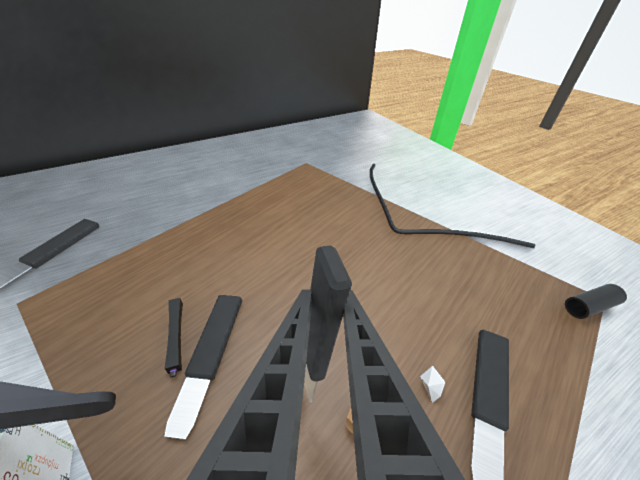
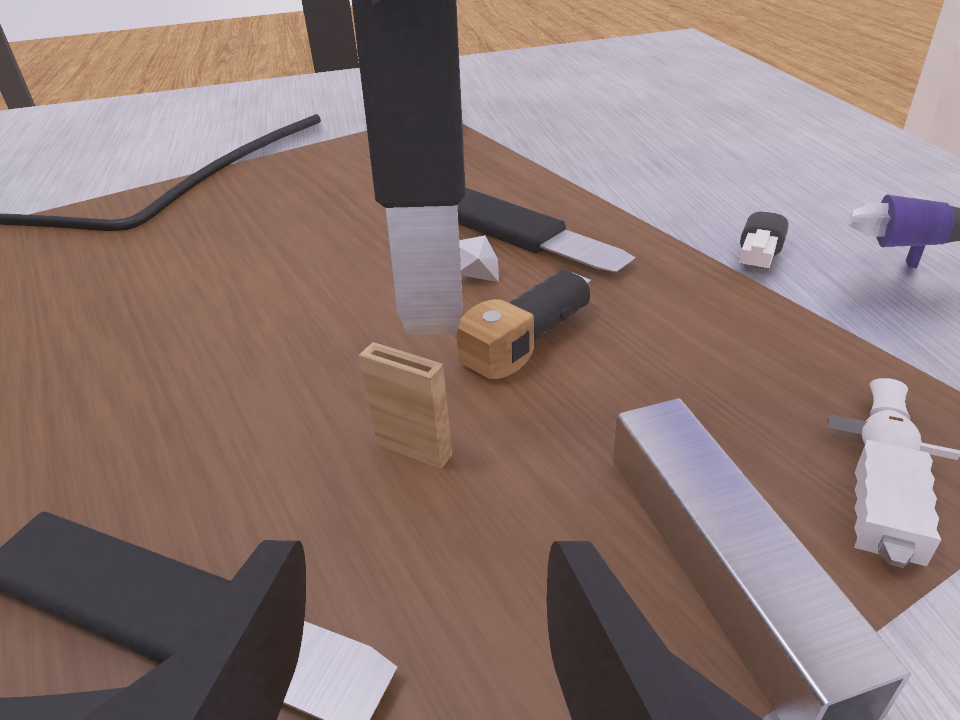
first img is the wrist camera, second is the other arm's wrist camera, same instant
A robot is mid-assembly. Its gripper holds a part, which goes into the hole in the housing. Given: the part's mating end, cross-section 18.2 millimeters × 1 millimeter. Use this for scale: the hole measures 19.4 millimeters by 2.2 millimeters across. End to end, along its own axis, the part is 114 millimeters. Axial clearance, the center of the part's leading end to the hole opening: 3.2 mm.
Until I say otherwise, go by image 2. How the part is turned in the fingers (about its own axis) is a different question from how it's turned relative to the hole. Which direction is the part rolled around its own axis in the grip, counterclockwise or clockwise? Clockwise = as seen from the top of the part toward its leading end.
counterclockwise
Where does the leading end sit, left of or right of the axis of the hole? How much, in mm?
9.7 mm right
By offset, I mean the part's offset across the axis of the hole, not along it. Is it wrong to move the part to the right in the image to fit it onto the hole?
Yes
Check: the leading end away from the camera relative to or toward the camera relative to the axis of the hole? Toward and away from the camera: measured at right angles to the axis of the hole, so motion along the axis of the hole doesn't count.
away
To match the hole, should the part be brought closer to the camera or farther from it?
Closer
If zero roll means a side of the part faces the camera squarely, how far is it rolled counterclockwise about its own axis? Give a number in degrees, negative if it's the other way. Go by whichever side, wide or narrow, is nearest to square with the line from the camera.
-6
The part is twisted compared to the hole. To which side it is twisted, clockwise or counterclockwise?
Counterclockwise
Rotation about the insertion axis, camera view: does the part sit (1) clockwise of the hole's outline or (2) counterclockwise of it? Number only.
2
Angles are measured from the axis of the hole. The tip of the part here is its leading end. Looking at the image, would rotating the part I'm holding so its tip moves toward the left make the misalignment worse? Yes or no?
Yes
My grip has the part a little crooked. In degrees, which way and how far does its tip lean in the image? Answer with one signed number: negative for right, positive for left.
2°
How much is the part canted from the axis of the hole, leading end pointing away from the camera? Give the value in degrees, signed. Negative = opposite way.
-5
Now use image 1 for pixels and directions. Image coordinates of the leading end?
(306, 391)
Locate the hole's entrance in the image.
(293, 382)
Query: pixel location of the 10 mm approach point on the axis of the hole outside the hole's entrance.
(292, 375)
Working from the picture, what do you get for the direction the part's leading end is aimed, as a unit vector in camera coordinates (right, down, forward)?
[-0.12, 0.75, 0.65]
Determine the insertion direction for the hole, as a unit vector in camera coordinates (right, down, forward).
[-0.02, 0.75, 0.67]
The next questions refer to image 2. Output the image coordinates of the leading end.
(432, 333)
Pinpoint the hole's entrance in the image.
(400, 358)
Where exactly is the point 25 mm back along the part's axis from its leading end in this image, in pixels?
(425, 251)
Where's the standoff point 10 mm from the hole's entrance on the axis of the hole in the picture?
(395, 328)
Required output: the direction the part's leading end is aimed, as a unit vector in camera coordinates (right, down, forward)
[0.04, 0.84, 0.54]
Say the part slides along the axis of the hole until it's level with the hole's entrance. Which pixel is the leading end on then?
(433, 342)
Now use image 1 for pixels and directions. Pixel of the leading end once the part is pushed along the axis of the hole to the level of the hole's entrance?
(306, 393)
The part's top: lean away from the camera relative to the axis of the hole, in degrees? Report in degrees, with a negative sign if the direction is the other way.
0
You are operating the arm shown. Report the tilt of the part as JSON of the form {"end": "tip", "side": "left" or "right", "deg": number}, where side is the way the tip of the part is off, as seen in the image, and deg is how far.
{"end": "tip", "side": "left", "deg": 6}
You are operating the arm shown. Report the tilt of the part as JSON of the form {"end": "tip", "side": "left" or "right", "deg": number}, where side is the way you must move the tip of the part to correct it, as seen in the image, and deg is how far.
{"end": "tip", "side": "right", "deg": 6}
